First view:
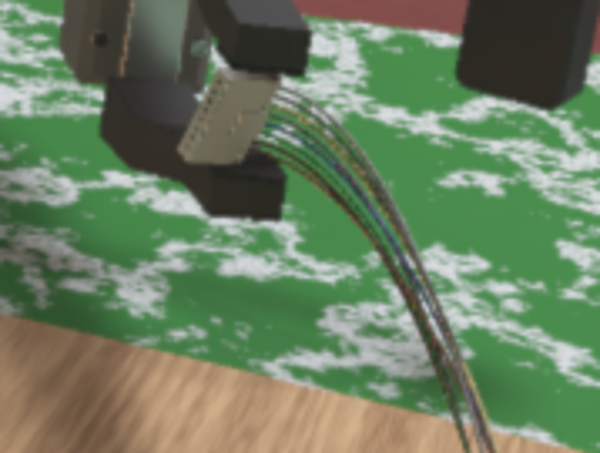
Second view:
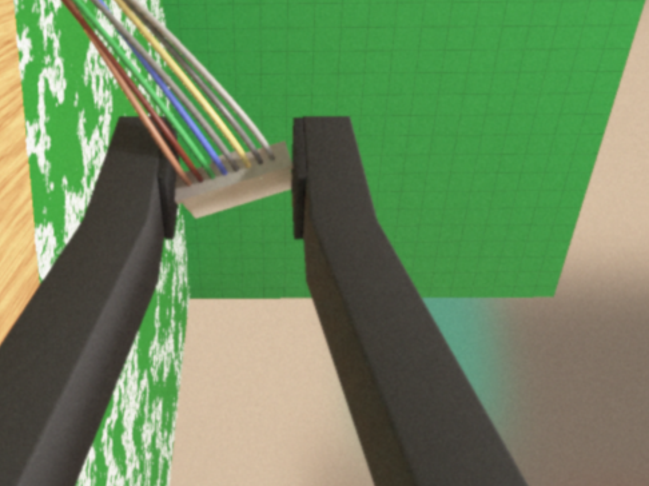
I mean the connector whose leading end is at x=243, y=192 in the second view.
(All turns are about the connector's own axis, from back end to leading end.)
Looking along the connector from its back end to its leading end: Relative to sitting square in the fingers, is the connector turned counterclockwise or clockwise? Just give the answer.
counterclockwise
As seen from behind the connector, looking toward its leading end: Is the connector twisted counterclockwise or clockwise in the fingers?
counterclockwise
